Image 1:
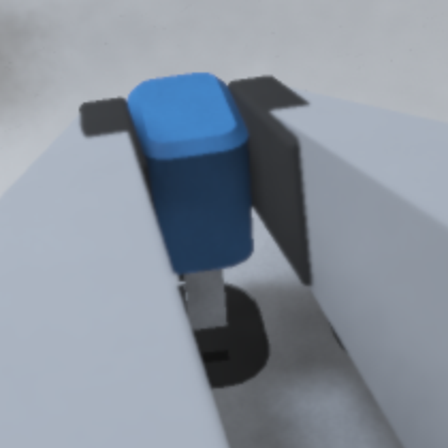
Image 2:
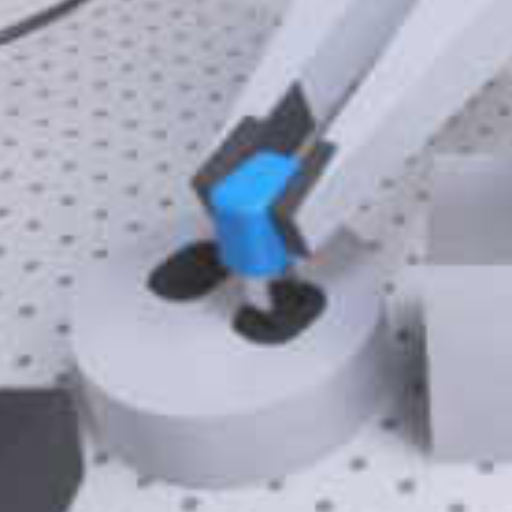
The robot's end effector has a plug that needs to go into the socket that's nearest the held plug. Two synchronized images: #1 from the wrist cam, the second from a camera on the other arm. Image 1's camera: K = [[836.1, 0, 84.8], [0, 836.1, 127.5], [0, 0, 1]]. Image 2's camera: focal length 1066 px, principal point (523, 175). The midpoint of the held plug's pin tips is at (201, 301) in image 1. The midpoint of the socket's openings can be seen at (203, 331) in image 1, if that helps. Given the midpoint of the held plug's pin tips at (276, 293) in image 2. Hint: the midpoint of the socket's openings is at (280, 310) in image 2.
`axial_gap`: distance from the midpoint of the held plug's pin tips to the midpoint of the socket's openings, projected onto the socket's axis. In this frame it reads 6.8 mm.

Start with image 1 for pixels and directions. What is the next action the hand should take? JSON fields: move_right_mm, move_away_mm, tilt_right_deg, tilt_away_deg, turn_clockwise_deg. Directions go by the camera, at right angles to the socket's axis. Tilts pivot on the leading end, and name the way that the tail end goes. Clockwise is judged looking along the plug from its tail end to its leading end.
{"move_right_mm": 0.0, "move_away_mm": -0.3, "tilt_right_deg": 0, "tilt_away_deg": 0, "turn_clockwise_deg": 3}
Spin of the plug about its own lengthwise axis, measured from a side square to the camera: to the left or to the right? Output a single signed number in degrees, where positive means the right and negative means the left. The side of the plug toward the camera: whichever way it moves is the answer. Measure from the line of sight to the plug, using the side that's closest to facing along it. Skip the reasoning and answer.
6
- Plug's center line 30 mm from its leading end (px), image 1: (188, 158)
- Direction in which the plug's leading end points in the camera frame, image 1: [0.14, 0.86, 0.49]
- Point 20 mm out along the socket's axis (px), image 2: (271, 256)
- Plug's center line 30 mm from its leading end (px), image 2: (262, 208)
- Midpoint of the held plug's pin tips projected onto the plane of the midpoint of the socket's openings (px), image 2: (279, 311)
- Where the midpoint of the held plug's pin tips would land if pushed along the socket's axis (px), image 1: (203, 330)
